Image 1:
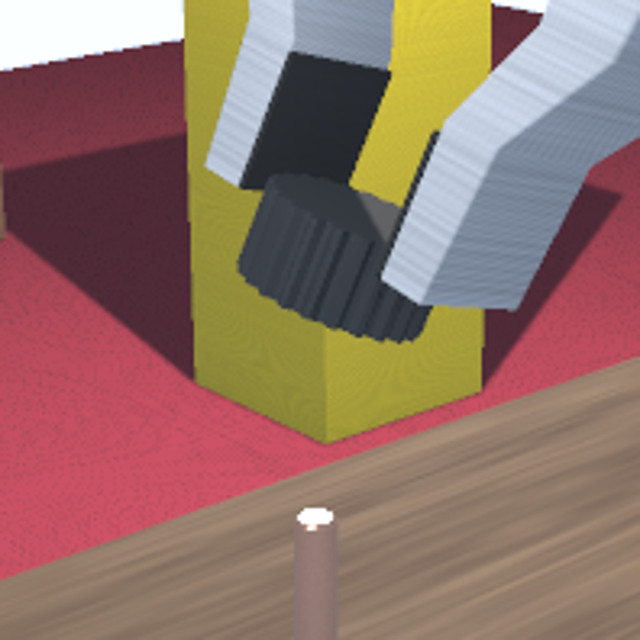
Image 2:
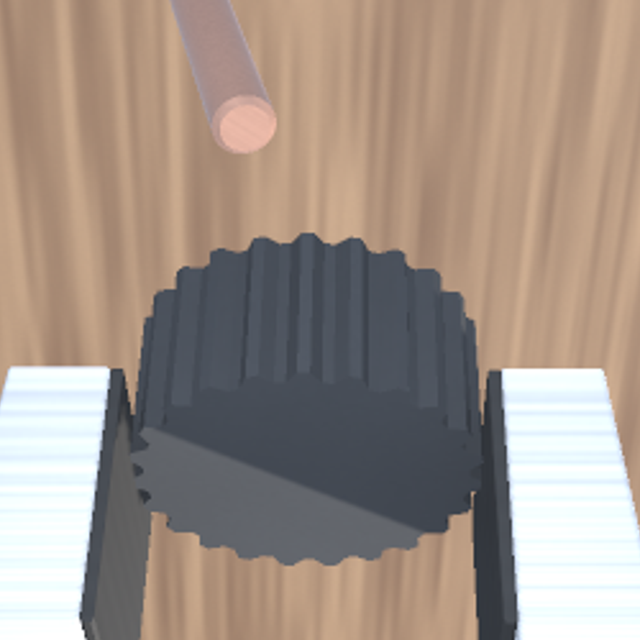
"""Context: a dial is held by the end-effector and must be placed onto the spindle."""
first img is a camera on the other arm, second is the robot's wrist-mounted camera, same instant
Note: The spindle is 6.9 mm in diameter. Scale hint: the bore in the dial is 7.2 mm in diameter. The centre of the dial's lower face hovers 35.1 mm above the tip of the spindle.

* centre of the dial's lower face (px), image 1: (329, 298)
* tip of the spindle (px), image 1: (315, 516)
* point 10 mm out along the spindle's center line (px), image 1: (315, 457)
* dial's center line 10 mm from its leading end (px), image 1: (353, 236)
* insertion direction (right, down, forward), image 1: [0.02, 0.88, 0.48]
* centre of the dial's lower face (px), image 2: (310, 342)
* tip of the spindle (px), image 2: (245, 128)
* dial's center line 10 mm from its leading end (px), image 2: (307, 438)
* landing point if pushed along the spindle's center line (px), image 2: (243, 150)
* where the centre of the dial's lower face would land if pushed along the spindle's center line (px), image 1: (329, 512)
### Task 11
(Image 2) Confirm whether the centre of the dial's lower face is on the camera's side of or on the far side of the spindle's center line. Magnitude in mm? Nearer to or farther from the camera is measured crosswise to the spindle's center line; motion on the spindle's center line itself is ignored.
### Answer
far side, 2.4 mm
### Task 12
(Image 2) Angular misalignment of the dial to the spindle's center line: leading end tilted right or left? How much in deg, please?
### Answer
right, 16°
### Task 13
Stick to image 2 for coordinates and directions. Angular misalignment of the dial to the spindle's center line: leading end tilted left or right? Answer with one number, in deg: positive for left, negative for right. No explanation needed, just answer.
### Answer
-16
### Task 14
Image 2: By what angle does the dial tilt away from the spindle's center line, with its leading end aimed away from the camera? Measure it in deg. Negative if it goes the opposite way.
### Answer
-13
